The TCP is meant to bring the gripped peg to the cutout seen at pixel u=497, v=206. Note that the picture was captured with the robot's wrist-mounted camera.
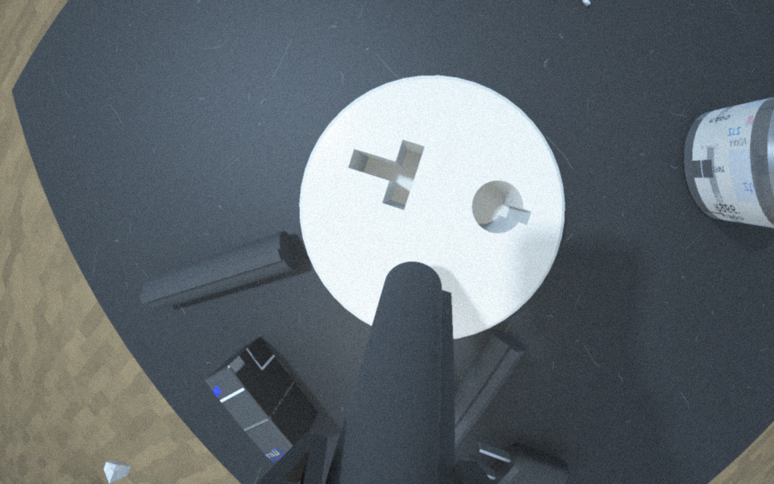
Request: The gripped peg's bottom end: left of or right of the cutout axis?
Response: Left
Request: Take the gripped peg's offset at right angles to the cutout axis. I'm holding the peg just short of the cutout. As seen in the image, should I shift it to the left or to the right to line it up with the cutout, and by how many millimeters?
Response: To the right, 26.3 mm
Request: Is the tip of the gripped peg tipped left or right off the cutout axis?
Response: Right
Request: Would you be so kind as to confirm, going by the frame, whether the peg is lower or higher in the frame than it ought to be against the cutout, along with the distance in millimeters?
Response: Lower, 22.5 mm
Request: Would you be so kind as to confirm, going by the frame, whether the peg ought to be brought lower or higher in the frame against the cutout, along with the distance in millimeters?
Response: Higher, 22.5 mm
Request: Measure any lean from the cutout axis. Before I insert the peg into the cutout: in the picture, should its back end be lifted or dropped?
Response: Lifted
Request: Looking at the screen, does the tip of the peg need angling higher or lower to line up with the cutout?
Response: Lower
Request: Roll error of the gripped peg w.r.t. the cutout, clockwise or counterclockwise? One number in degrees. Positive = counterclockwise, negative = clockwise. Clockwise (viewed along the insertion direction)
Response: 0
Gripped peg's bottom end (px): (412, 287)
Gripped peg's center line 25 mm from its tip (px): (405, 340)
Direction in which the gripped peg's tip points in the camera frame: [0.13, -0.37, 0.92]
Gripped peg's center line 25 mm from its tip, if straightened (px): (409, 316)
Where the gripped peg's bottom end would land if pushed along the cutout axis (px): (414, 275)
